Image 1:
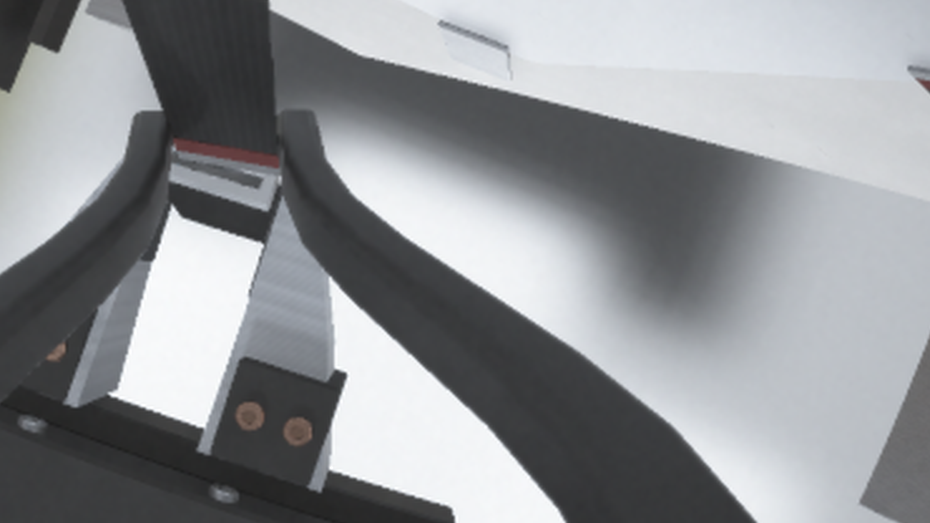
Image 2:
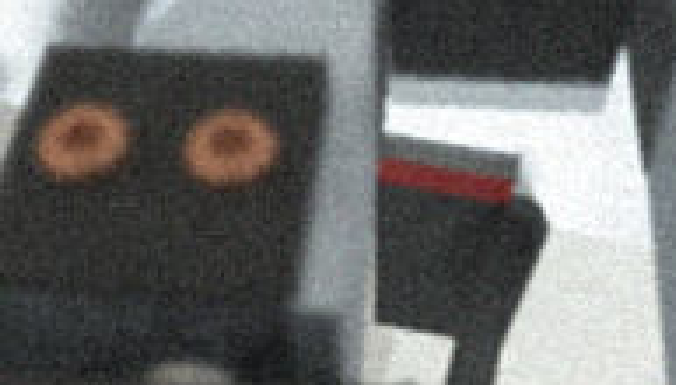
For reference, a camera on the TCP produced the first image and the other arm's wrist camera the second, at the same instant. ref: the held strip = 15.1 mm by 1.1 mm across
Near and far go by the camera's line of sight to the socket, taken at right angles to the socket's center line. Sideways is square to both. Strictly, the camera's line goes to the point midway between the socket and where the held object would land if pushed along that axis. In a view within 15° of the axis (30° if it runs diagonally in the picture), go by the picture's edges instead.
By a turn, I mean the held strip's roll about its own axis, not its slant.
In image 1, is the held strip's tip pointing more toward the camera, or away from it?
Away
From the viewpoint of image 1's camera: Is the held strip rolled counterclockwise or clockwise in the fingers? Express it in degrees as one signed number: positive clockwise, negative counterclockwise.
+12
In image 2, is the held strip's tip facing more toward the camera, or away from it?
Toward
